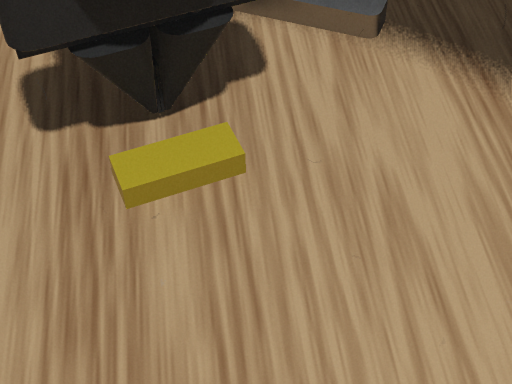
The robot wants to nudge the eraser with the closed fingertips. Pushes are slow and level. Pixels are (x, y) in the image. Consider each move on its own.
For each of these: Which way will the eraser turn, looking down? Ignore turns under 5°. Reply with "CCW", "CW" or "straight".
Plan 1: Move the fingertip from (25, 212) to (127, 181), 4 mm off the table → straight
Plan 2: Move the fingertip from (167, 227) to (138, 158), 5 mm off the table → CW
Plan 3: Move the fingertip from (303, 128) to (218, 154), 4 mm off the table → straight
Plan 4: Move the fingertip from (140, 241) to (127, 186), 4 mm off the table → CW
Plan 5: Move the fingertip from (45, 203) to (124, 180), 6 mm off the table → straight
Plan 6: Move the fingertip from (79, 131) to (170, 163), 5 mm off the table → CCW
